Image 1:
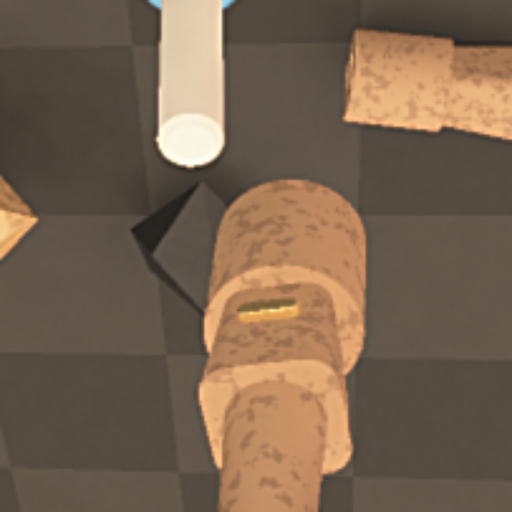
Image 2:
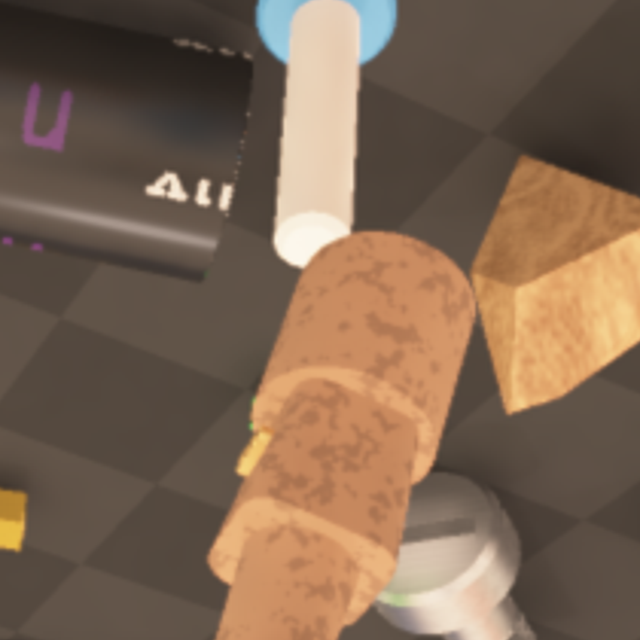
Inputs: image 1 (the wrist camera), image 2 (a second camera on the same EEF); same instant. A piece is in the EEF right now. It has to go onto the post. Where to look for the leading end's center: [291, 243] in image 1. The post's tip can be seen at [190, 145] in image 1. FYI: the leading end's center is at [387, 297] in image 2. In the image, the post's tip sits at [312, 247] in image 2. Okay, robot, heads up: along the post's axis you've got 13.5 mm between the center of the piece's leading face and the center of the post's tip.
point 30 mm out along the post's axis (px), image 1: [189, 356]
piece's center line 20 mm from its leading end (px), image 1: [280, 363]
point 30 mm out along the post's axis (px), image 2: [295, 510]
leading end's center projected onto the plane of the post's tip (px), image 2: [390, 183]
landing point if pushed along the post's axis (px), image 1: [286, 154]
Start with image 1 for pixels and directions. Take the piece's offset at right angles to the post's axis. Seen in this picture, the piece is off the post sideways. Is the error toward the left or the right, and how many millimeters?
Toward the right, 9.9 mm
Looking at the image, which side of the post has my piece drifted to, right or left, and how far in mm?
Right, 9.9 mm
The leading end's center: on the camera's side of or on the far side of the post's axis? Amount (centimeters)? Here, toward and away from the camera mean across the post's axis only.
0.17 cm to the far side
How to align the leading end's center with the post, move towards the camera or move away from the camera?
towards
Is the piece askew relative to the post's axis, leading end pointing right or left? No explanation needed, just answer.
right
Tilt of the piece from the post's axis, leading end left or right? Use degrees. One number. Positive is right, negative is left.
5
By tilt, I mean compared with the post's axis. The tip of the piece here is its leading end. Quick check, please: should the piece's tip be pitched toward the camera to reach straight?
Yes
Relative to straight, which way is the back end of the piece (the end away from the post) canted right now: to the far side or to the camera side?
Camera side
